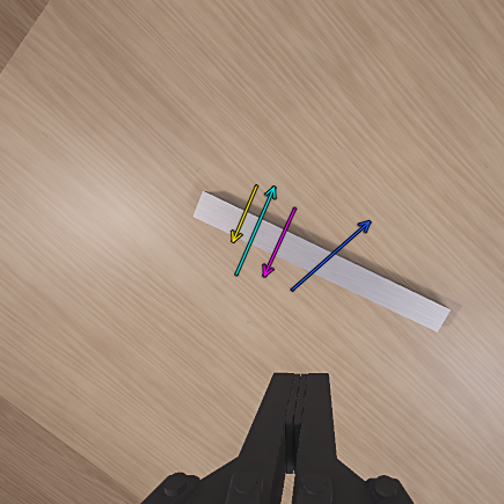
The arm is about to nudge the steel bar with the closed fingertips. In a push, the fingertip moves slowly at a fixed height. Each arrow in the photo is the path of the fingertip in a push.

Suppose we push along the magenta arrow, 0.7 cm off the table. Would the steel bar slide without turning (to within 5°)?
No.

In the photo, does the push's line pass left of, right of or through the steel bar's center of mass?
Left of it

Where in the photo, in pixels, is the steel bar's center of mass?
[325, 262]

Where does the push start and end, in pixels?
From [294, 208] to [264, 275]
